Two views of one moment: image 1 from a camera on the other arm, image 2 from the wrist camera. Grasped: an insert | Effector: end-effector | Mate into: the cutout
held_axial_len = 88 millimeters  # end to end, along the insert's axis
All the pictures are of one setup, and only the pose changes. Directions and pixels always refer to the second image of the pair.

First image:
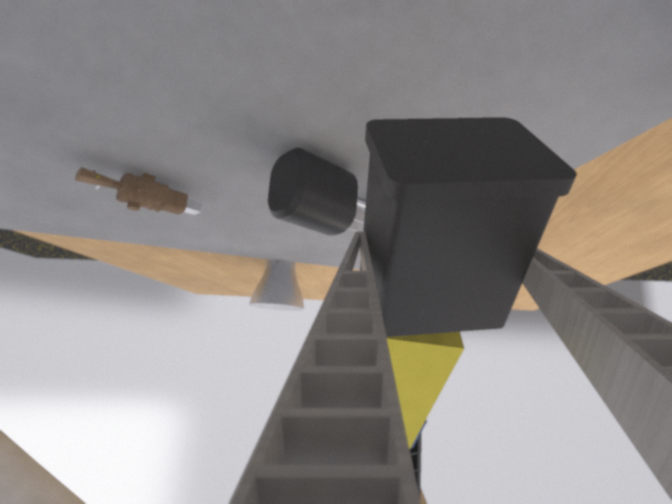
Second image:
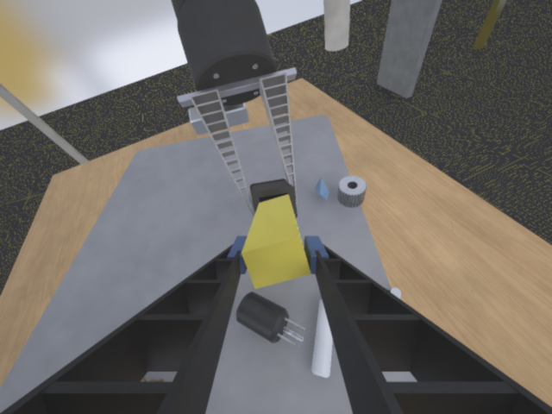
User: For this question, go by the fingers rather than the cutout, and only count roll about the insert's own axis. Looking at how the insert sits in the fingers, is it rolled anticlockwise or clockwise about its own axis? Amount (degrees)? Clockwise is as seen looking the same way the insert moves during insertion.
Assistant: 16.8° anticlockwise

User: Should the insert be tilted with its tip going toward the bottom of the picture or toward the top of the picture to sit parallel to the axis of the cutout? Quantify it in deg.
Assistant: 1.5° down

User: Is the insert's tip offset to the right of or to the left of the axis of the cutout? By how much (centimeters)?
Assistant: 0.00 cm

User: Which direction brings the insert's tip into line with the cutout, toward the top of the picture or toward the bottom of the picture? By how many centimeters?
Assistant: 0.01 cm up

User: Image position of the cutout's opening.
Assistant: (275,205)

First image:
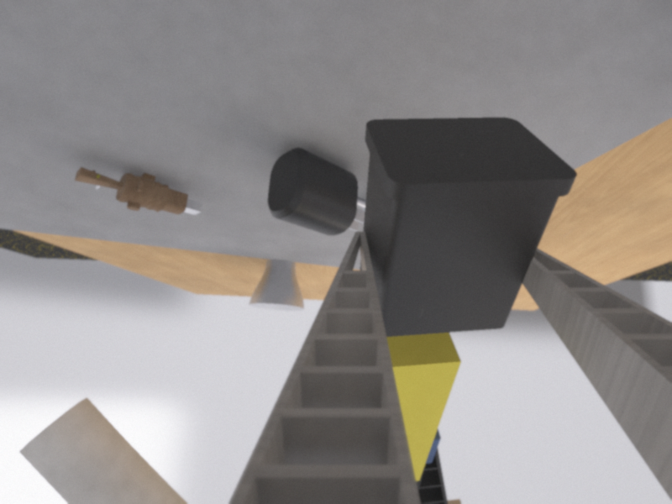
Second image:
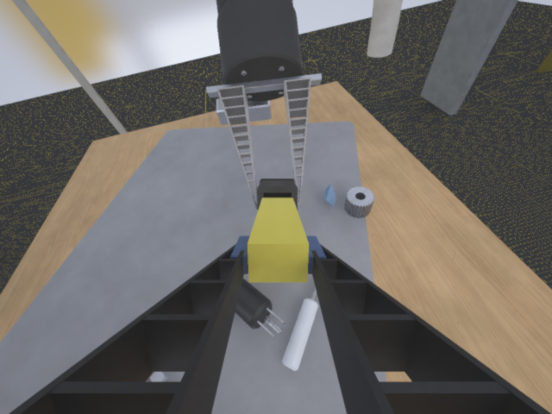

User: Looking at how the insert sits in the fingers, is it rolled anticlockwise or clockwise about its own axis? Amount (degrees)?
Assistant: 0.0°

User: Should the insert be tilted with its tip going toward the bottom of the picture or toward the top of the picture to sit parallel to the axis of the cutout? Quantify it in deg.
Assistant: 0.0°

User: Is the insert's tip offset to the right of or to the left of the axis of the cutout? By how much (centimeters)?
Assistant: 0.00 cm

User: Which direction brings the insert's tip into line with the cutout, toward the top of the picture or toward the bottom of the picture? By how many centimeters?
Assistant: 0.00 cm

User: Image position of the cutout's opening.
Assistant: (277,202)

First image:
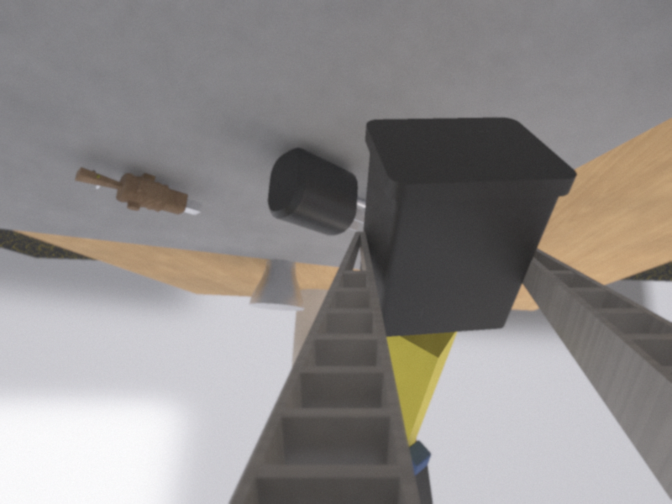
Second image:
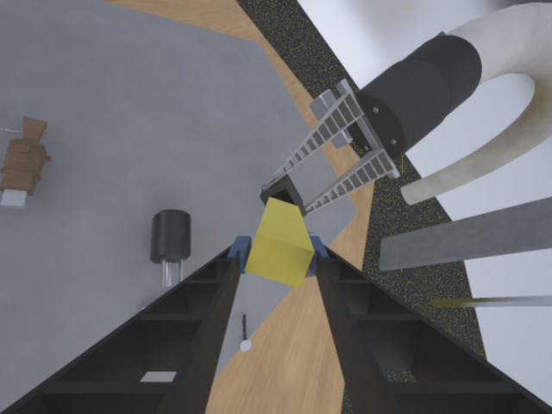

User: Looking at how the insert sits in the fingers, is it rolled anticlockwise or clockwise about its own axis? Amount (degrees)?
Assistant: 18.2° clockwise

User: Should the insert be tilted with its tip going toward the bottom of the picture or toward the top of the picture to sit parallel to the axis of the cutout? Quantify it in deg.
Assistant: 2.2° up

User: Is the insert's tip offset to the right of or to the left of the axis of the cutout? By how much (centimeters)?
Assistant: 0.33 cm left

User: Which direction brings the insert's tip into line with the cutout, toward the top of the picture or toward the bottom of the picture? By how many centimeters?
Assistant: 0.15 cm up

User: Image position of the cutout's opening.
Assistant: (283,205)

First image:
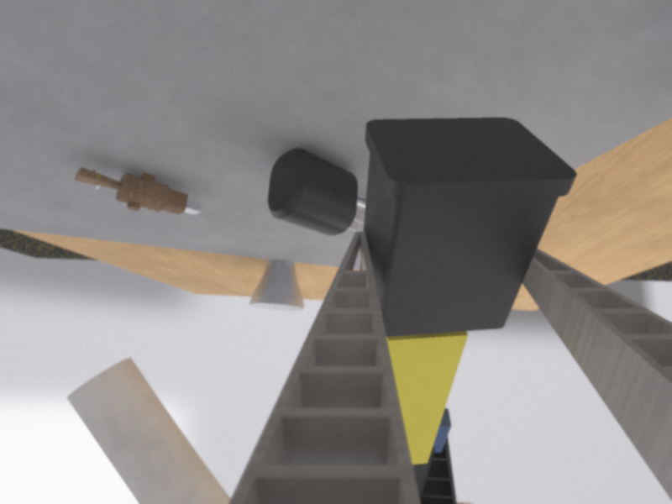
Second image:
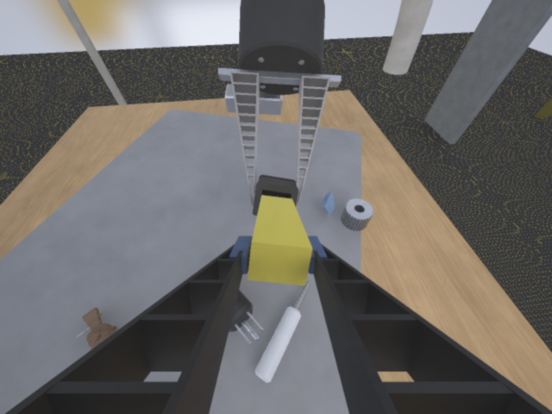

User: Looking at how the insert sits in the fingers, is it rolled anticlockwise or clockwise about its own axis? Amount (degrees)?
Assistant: 7.5° clockwise

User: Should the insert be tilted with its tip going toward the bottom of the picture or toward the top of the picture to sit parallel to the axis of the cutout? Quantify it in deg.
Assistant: 0.9° down

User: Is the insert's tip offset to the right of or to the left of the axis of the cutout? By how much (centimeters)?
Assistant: 0.02 cm right

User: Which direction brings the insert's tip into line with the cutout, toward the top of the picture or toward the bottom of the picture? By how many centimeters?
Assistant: 0.20 cm up

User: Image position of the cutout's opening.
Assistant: (275,201)

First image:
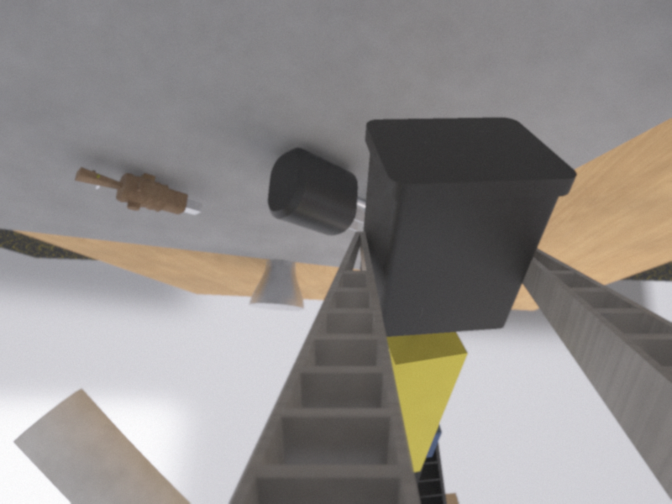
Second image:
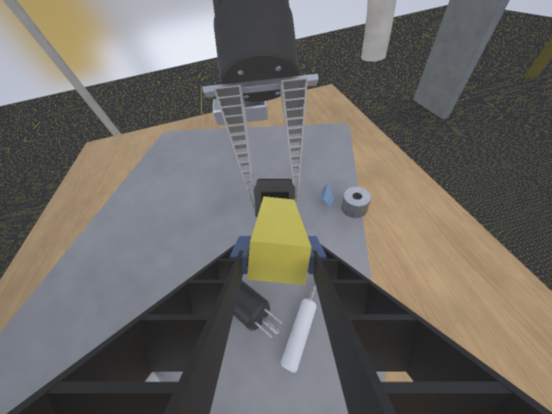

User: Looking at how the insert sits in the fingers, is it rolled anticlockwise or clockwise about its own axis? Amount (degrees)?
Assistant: 6.0° clockwise

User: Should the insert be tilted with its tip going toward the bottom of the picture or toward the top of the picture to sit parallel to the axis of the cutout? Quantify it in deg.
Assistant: 0.9° down

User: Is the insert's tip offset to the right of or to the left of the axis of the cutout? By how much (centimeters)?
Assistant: 0.21 cm right

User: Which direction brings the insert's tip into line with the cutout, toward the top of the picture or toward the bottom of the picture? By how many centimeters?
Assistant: 0.11 cm up

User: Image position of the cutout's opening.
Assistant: (274,201)
